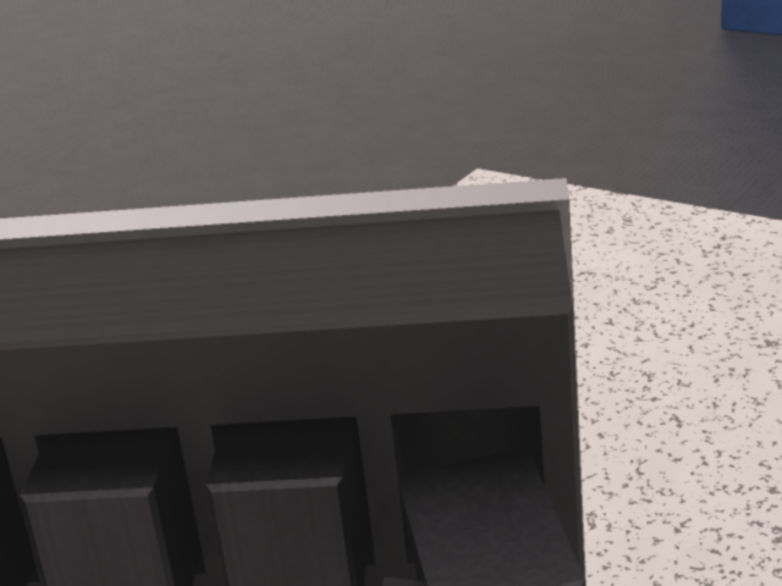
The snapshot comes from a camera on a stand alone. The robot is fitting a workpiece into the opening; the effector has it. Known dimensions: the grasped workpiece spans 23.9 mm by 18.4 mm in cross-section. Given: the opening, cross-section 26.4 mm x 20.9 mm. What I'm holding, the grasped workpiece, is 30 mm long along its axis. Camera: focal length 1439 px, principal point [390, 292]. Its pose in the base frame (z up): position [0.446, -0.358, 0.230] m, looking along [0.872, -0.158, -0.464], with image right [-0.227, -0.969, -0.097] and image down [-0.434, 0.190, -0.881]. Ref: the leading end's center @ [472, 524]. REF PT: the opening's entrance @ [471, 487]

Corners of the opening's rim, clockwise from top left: [390, 414], [539, 405], [548, 556], [407, 563]
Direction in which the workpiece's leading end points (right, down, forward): [-0.16, -0.48, 0.86]
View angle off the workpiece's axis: 40°
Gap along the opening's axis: 4.9 mm
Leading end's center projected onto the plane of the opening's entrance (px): [472, 504]

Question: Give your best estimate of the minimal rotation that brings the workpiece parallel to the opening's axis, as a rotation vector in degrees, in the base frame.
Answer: [1, 2, -12]

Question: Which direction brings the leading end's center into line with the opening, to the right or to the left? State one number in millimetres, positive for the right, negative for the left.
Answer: -0.1

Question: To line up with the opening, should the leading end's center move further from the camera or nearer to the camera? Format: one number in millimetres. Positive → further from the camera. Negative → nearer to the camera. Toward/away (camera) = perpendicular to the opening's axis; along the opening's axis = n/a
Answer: -2.9

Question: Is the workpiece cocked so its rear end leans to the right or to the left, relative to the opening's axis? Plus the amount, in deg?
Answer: Right, 12°

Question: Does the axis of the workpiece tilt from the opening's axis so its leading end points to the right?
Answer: No

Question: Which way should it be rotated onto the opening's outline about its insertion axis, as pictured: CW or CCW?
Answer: CW

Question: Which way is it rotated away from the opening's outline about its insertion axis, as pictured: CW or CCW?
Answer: CCW

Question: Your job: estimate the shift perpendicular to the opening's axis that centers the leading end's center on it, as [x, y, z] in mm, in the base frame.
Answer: [0.0, -0.1, 2.9]

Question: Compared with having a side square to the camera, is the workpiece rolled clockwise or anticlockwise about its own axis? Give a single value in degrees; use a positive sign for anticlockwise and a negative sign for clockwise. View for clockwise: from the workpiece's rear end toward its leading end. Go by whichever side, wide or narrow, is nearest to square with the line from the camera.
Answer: -7
